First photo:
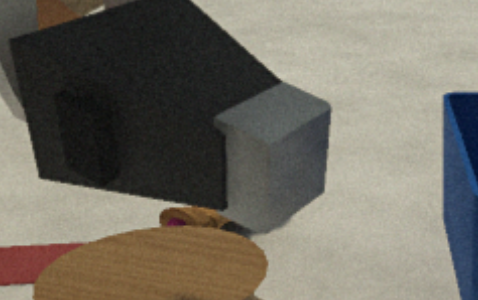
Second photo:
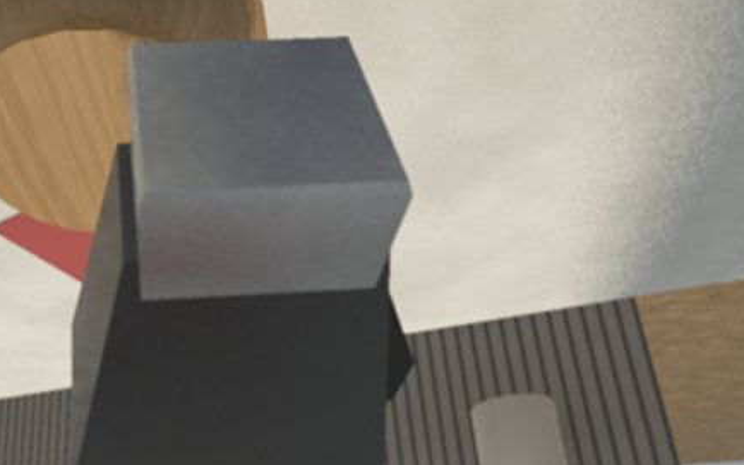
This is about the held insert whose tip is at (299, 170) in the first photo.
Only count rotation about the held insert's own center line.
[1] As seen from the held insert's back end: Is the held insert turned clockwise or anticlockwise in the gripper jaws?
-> Clockwise

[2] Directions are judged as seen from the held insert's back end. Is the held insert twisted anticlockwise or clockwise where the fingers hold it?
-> Clockwise
